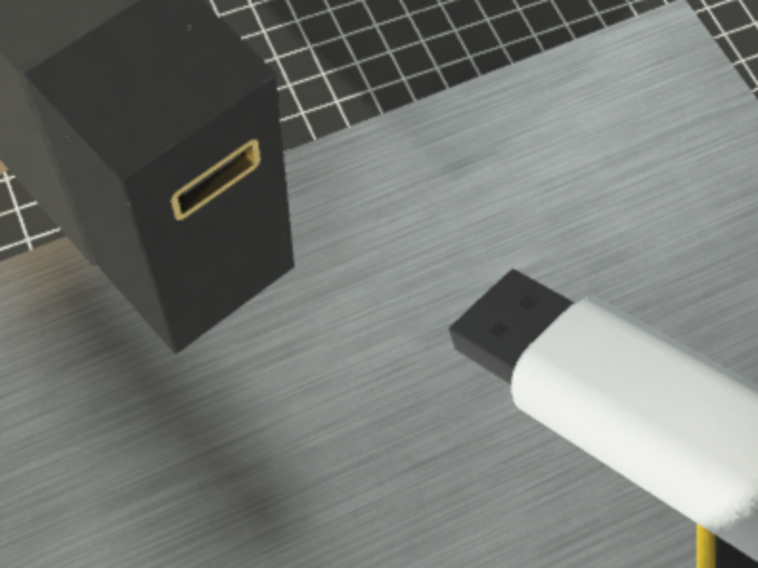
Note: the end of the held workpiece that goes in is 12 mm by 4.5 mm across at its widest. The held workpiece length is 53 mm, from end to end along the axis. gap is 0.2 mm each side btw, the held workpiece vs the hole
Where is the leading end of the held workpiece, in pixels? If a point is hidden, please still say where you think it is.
(483, 308)
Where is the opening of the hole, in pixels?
(216, 179)
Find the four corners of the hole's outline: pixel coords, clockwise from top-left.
(176, 196), (252, 143), (254, 164), (181, 215)
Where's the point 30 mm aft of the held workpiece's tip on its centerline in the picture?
(677, 423)
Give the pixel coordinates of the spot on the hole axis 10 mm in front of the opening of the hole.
(264, 229)
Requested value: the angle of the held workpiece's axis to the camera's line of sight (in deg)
57°
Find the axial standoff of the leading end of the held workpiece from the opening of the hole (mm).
37 mm
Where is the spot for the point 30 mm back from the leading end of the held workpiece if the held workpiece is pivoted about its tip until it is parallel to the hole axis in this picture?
(656, 480)
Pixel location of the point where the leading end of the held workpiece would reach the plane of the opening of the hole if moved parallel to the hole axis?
(295, 121)
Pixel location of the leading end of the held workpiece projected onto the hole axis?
(401, 374)
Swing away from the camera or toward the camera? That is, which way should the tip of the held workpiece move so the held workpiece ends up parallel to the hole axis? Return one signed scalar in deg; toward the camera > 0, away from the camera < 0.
18
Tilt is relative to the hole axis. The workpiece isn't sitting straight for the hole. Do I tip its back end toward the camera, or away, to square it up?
Away
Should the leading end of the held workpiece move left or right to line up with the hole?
left
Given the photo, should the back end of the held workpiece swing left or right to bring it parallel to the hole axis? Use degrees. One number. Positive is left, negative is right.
11
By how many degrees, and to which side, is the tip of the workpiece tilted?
11° to the left
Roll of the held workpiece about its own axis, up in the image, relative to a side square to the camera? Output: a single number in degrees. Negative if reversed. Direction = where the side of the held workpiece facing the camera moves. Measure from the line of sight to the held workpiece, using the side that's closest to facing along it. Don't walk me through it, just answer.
27
